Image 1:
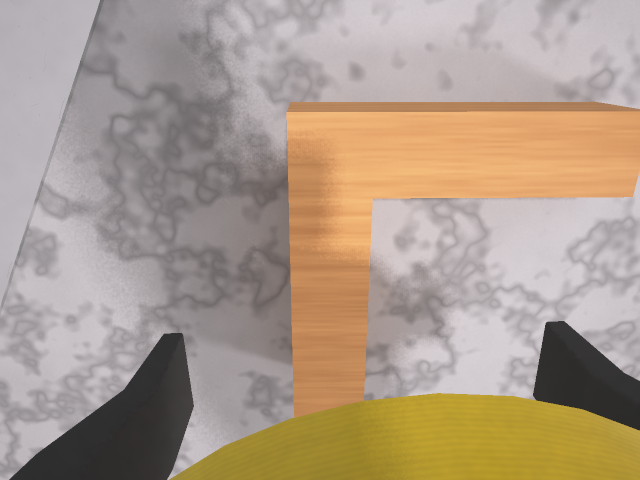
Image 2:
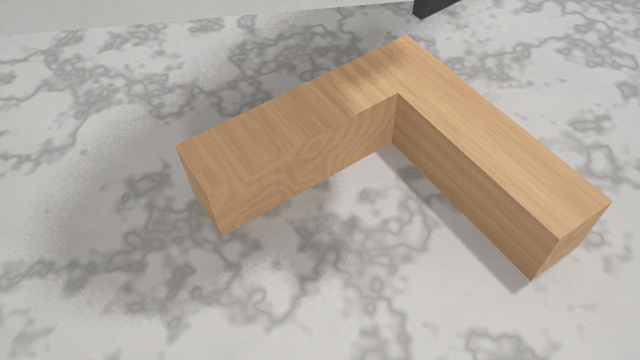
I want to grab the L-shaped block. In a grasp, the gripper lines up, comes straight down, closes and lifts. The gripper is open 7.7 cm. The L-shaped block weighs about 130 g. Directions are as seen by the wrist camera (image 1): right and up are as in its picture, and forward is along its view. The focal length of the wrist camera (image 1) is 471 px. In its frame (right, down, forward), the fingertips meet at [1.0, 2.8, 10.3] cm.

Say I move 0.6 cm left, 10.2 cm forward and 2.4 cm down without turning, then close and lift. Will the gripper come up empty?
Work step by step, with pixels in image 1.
Open fingertips: [240, 360] and [416, 355]
Their height above the table: 1.7 cm
Way in: clear.
The fingers overlap it by 1.7 cm from their tips.
Width at the pads: 2.8 cm
Once gripped, the pads press on it head-on.
Weight: about 130 g
Center of mass: [393, 217], 6.9 cm horizontally from the middle of where it's gripped
The pads can hold that.
Answer: No

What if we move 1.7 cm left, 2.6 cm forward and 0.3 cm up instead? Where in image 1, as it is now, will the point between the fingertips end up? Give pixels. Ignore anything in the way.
[293, 329]

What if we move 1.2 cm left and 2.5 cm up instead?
[307, 254]
